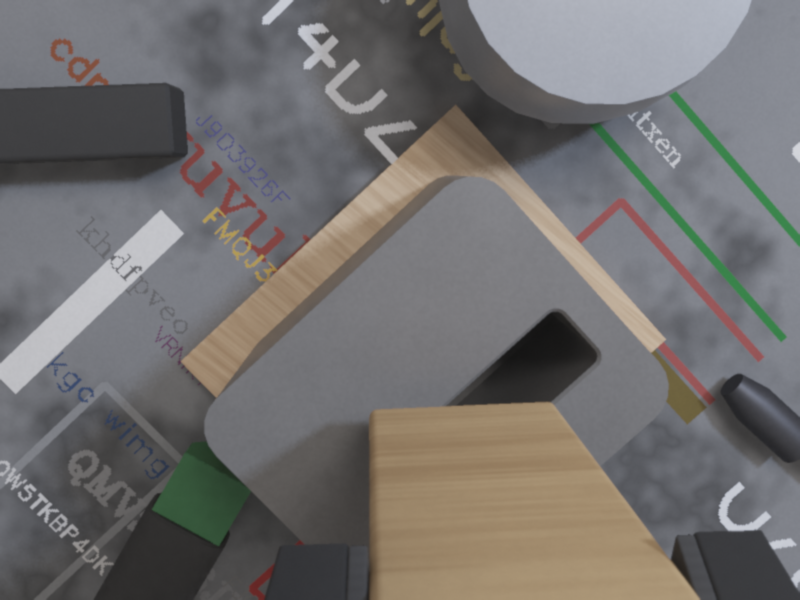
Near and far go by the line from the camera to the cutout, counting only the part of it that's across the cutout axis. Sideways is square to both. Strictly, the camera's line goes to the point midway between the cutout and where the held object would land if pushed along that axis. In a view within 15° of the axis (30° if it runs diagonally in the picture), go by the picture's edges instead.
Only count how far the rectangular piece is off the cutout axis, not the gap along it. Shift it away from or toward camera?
Toward
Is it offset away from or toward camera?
Away
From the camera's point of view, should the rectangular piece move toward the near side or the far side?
Toward the near side.
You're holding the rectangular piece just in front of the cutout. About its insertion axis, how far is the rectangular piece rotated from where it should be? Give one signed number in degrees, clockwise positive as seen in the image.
+41°
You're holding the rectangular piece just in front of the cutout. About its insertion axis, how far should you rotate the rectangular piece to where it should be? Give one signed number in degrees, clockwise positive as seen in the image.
-41°
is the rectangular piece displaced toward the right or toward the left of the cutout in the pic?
toward the left
